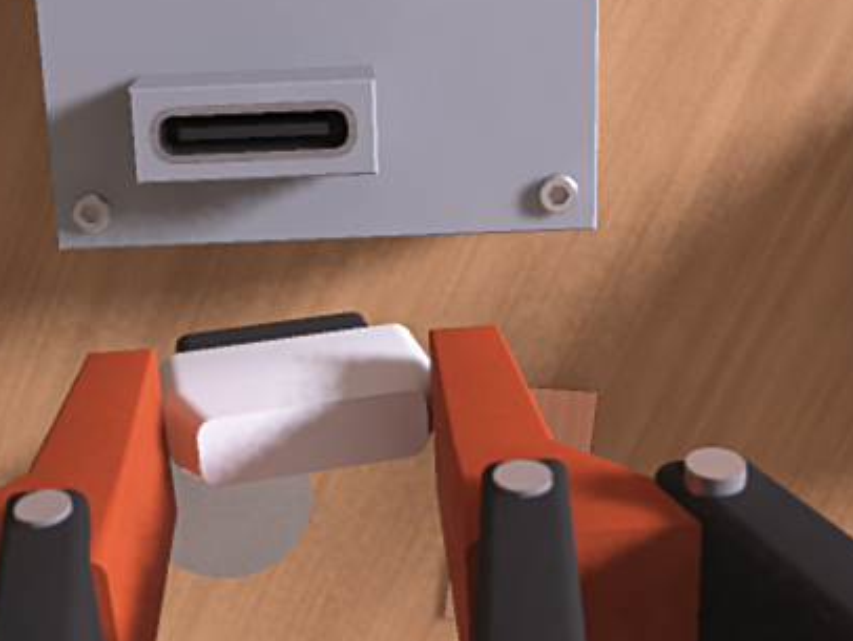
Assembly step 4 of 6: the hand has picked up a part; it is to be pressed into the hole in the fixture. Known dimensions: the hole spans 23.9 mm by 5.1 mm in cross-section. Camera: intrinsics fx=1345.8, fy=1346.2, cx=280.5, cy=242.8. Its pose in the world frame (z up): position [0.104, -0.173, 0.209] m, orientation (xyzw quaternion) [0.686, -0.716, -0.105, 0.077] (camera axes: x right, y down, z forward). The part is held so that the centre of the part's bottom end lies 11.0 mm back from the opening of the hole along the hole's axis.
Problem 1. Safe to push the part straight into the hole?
Not yet. Tilt the part's tail end 11 deg to the left and 2 deg toward the top of the picture, pivoting on its leading end. Twist it 2 deg clockwise, as seen from its tail end. Shift the part 3 mm to the left and 24 mm toward the top of the picture. Then push it straight in.
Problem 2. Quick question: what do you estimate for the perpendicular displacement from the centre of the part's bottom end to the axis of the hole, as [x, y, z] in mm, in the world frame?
[23.8, 1.5, 0.0]
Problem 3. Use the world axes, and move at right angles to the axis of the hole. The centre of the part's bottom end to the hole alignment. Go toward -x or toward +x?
+x
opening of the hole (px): (253, 132)
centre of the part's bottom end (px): (271, 339)
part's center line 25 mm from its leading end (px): (308, 424)
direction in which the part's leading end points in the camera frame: [-0.16, -0.29, 0.94]
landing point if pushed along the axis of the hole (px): (274, 312)
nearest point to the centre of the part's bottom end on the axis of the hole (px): (248, 148)
